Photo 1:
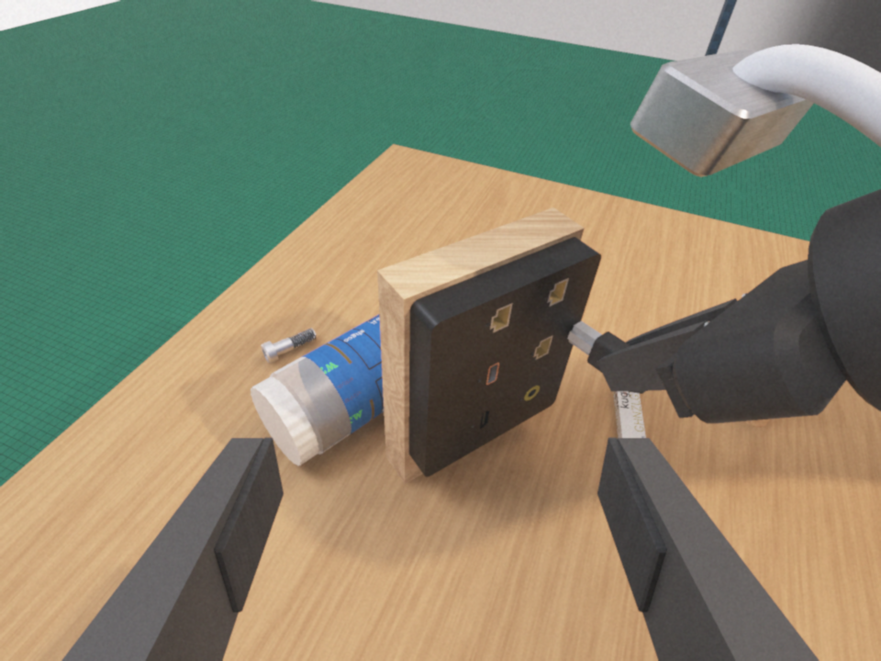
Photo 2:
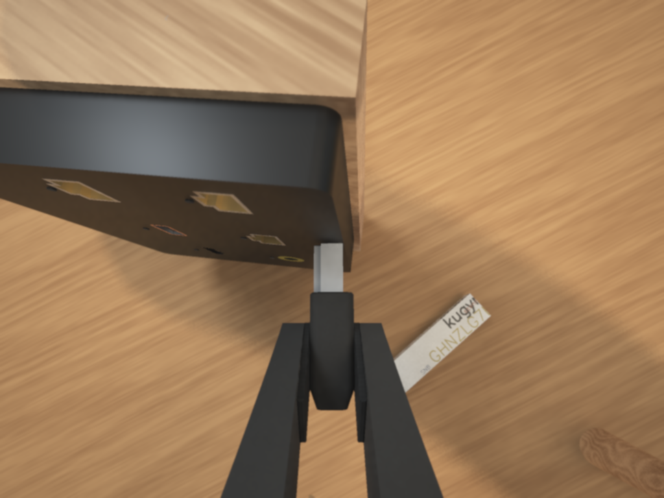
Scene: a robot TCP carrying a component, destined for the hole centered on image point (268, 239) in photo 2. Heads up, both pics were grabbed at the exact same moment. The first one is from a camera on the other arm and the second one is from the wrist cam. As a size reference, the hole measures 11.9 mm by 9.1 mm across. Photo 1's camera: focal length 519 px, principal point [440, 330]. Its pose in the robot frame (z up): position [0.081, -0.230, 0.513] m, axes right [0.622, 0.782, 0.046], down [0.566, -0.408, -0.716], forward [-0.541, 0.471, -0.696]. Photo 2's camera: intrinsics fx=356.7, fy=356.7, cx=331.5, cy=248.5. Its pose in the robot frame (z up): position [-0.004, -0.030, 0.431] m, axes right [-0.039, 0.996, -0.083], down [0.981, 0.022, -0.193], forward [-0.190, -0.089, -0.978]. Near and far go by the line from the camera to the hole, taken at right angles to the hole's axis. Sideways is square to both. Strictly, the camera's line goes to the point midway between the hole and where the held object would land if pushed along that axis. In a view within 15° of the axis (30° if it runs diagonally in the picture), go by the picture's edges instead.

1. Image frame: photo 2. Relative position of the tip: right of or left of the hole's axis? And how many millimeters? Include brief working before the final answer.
Tip at [331, 246], hole at [268, 239]
Gap along the axis ≈ 0.6 mm
Pushed straight in, it lands at [331, 244]
Its miss has a component of 63.5 px right
Scale that way ≈ 3.1 px/mm
Offset = 63.5 / 3.1 = 20.5 mm
=> Right, 20.5 mm
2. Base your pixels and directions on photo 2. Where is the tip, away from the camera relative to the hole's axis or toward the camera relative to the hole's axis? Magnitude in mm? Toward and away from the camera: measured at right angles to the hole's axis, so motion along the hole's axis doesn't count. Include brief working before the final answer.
Photo 2: tip at [331, 246], hole at [268, 239]
Photo 1: tip at [574, 331], hole at [544, 347]
Let g be the gap along the axis, d the offset away from photo 2's camera, and s the offset to the right in photo 2
s ≈ 20.5 mm
In photo 2 it looks -0.8 mm out along the axis: 0.98 g + 0.18 d - 0.02 s = -0.8
In photo 1 it looks -17.6 mm across the axis (down is positive): 0.77 d - 0.63 s = -17.6
Solving: g = 0.7 mm, d = -6.1 mm
=> Toward, 6.1 mm
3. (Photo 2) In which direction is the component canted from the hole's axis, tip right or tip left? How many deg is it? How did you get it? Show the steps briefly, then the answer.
Tip at [331, 246]
30 mm back along its center line: [331, 344]
If it were straight, that would be at [320, 343]
The difference has a component of 11.2 px right
At about 3.29 px/mm, that's 11.2 / 3.29 = 3.4 mm
Its tail end leans asin(3.4 / 30) = 7° that way, so its tip points left
=> Left, 7°
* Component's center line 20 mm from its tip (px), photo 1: [605, 351]
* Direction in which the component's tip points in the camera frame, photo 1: [-0.65, -0.54, 0.53]
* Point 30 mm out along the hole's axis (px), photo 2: [254, 332]
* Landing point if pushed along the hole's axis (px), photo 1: [573, 330]
